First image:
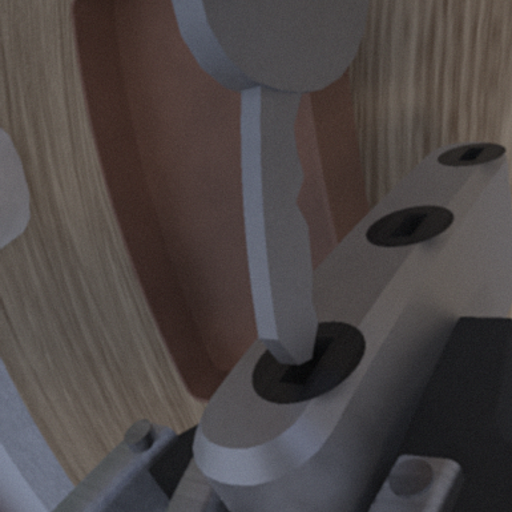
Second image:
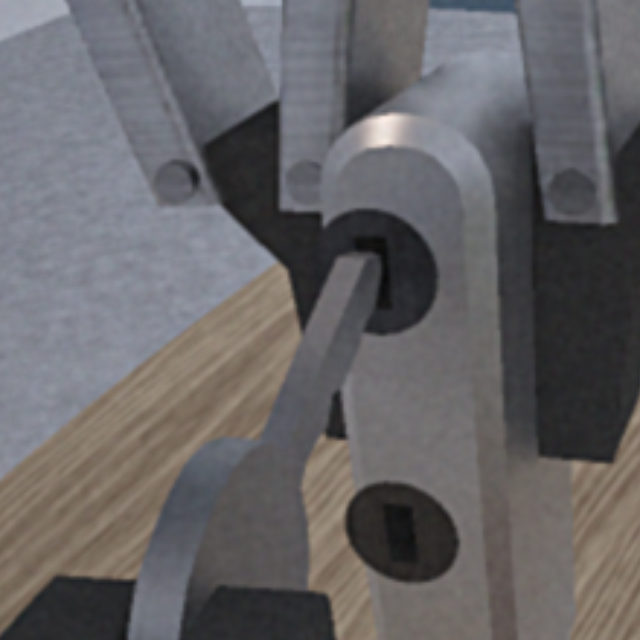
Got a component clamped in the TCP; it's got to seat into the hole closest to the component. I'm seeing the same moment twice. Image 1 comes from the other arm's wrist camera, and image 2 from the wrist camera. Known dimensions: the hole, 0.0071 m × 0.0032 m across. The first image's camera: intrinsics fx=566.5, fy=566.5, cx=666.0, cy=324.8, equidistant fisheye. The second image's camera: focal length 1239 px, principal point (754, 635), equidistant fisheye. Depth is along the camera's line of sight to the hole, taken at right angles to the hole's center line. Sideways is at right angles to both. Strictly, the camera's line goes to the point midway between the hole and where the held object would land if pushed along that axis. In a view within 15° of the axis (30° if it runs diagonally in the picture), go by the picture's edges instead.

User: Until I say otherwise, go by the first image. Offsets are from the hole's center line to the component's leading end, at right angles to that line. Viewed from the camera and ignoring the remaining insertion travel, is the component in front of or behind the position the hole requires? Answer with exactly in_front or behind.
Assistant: in_front
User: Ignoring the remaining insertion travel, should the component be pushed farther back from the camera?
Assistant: Yes.
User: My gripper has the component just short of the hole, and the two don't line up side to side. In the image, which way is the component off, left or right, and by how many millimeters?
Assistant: Left, 1.1 mm
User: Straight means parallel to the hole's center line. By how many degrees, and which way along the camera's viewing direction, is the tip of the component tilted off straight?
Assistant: 17° toward the camera
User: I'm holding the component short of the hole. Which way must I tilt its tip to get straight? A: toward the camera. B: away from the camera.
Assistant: B
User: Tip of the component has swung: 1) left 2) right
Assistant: 1
